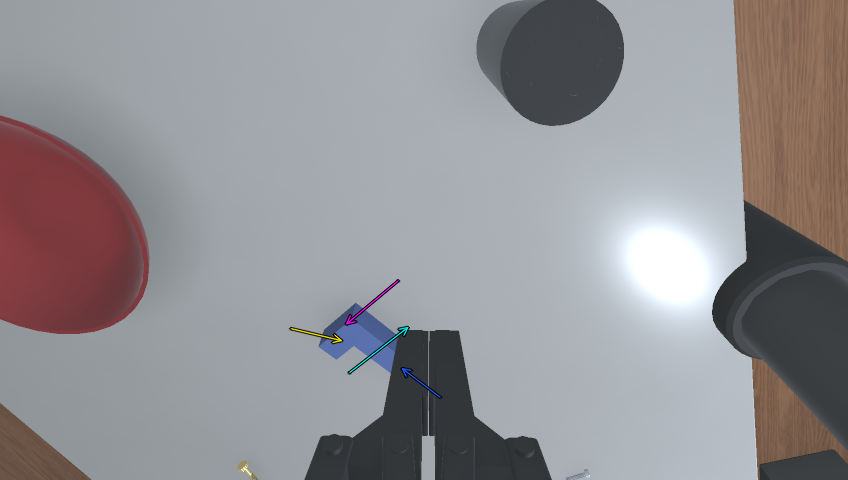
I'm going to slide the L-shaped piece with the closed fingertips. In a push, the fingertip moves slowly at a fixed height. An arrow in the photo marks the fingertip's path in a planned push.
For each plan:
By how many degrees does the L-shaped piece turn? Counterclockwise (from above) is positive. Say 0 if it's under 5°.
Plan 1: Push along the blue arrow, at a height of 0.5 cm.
0
